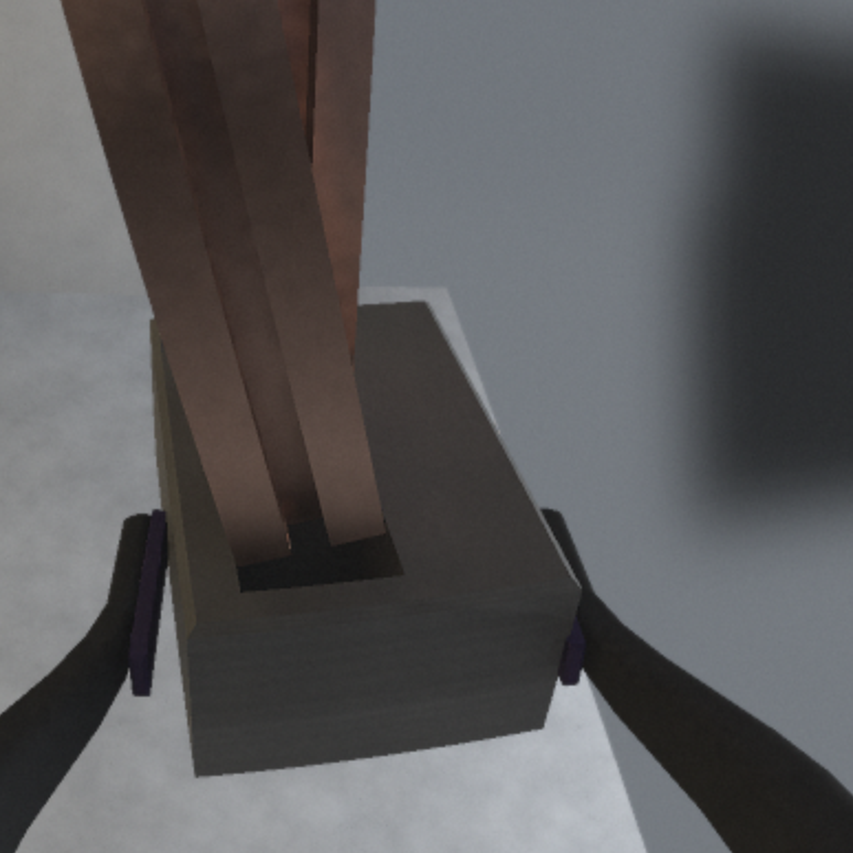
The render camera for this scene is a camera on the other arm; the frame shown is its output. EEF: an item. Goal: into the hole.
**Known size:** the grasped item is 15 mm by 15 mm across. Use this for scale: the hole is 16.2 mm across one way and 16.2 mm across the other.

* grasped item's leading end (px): [301, 499]
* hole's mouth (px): [309, 529]
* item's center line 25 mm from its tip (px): [250, 305]
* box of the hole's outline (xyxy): [221, 473, 405, 592]
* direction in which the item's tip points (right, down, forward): [0.18, 0.86, 0.47]
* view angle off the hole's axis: 48°
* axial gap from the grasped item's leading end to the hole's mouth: 2.2 mm
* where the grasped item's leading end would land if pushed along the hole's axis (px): [300, 514]
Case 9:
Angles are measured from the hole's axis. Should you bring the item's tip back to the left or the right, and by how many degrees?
The left, 12°
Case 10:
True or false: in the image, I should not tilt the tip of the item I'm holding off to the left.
False
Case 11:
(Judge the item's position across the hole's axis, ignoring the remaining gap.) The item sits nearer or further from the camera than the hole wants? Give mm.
Further, 2.3 mm.
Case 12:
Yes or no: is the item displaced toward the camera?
No
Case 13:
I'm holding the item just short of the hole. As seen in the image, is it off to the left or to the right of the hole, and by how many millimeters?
To the left, 0.9 mm
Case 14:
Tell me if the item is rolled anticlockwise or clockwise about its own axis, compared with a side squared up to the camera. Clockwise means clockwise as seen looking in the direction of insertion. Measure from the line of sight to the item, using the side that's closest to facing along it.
clockwise
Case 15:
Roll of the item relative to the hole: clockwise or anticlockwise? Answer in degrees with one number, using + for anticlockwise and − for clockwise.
-2
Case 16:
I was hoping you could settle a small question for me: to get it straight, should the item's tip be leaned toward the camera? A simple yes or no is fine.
Yes
